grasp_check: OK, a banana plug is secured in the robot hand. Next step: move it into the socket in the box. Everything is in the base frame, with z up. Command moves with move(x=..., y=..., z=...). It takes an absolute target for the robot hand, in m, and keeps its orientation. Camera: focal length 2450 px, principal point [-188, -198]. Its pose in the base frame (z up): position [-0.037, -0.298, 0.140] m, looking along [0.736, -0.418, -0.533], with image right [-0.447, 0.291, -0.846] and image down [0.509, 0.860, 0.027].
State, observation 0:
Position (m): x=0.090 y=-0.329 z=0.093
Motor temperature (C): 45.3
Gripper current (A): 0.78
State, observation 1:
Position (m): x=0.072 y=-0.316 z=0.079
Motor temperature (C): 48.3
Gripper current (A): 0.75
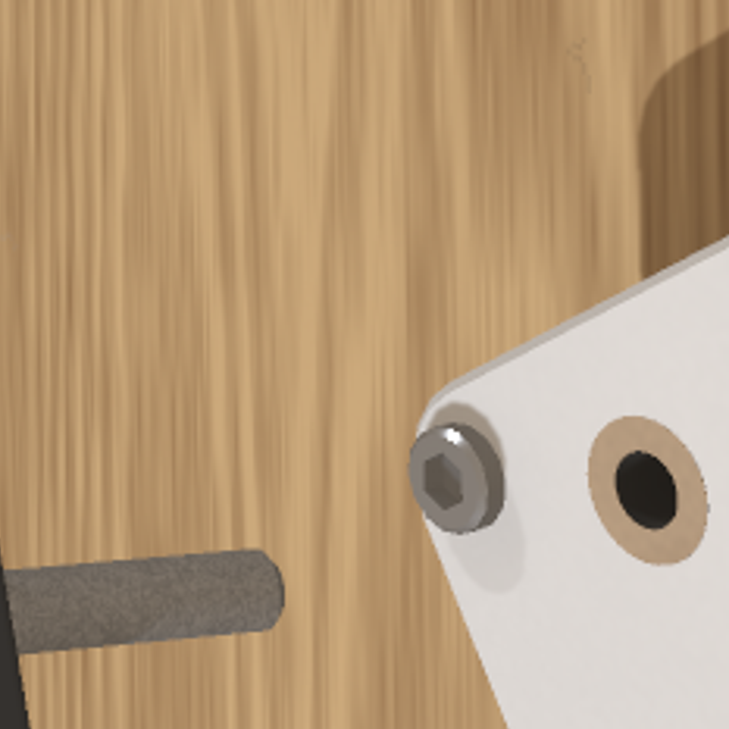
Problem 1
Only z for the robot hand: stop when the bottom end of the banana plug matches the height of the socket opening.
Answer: move(x=0.072, y=-0.316, z=0.051)

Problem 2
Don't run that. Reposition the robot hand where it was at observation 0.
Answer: move(x=0.090, y=-0.329, z=0.093)

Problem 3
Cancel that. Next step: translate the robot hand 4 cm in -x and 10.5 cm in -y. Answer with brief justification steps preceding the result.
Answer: Now at x=0.072 y=-0.316 z=0.079
Move by x=-0.040 y=-0.105 z=0.000
x: 0.072 - 0.040 = 0.032
y: -0.316 - 0.105 = -0.421
z: 0.079 + 0.000 = 0.079
Final answer: move(x=0.032, y=-0.421, z=0.079)
